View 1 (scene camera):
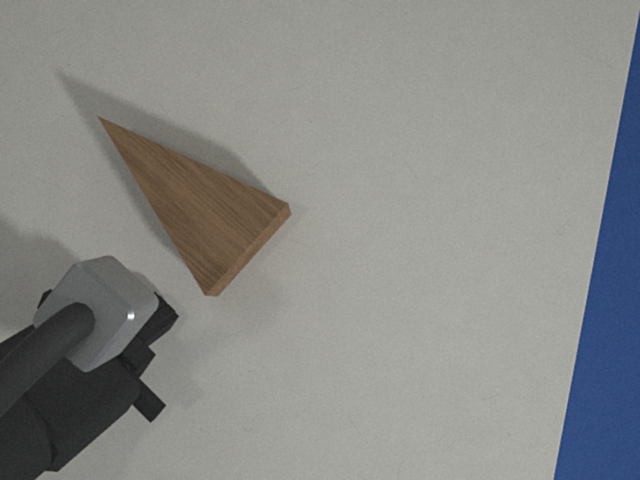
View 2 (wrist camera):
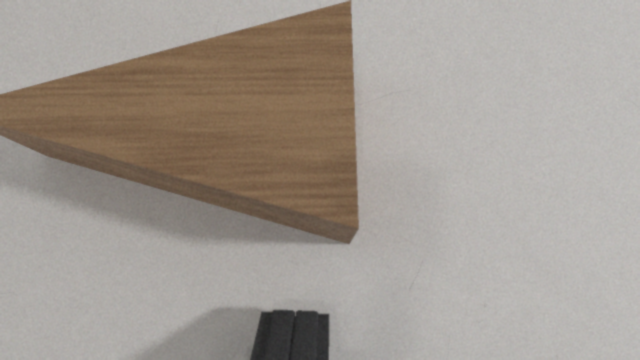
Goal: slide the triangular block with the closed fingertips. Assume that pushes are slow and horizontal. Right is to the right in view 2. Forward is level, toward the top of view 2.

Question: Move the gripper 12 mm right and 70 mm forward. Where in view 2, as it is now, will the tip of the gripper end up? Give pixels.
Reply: (328, 139)

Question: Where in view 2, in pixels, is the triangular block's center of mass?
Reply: (233, 133)

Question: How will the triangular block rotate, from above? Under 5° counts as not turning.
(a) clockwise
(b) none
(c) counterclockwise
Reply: c

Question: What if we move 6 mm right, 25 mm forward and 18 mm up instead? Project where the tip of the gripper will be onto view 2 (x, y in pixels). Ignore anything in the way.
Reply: (310, 253)

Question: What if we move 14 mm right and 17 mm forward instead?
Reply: (337, 279)
